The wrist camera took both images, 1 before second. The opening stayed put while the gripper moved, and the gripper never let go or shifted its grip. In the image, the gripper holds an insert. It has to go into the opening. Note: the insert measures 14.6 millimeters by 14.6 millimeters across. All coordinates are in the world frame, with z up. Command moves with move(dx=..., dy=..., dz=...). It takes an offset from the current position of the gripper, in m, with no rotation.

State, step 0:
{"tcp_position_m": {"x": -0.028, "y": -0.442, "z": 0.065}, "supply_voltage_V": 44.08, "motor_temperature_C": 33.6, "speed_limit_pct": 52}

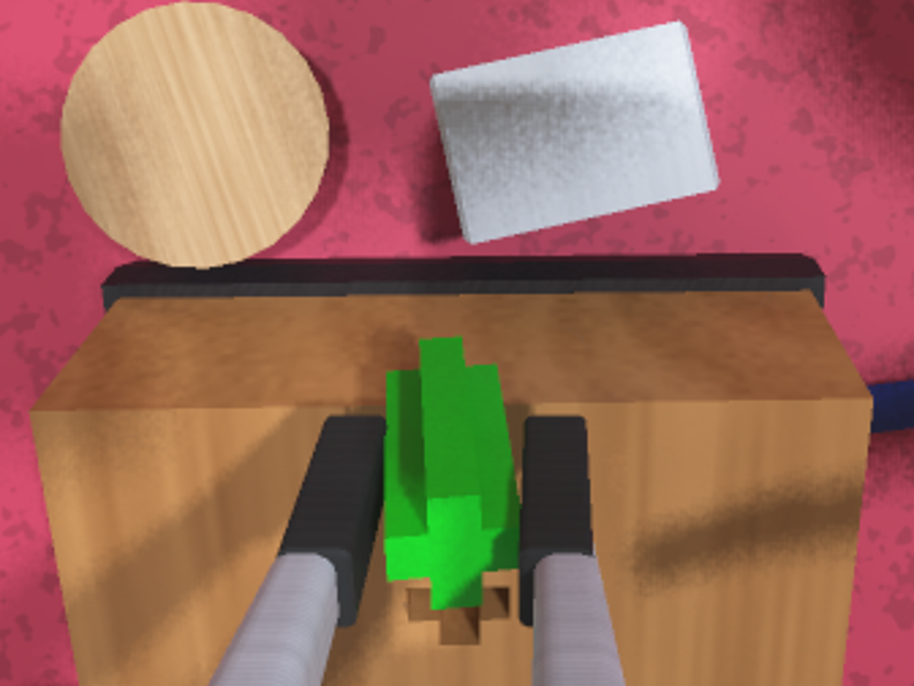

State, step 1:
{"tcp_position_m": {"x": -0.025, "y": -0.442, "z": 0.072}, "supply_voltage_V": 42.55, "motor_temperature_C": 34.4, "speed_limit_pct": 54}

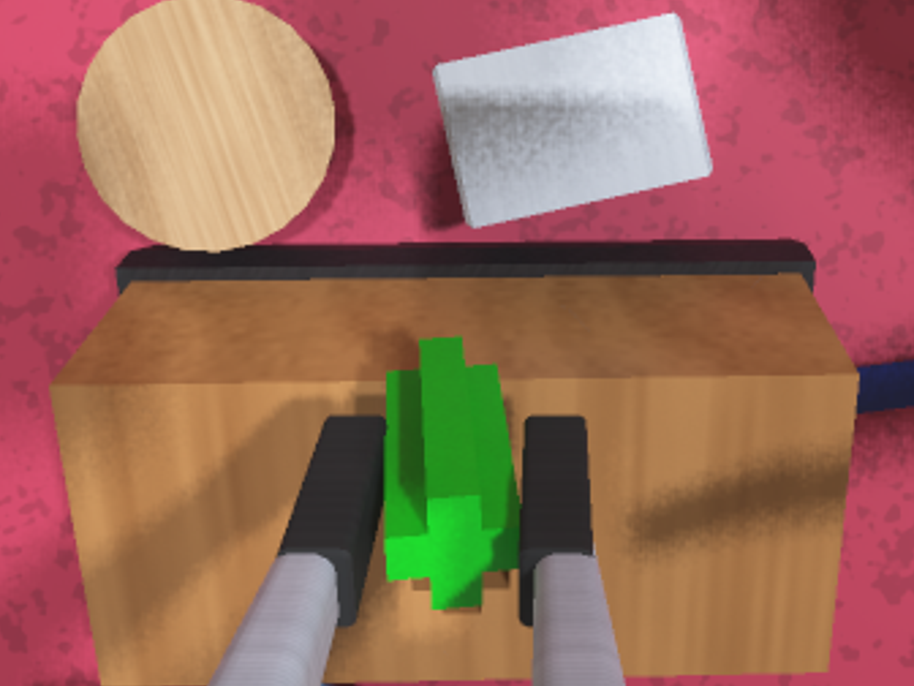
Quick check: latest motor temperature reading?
34.4 C
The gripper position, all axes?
{"x": -0.025, "y": -0.442, "z": 0.072}
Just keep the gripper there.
move(dx=0.000, dy=0.000, dz=0.000)
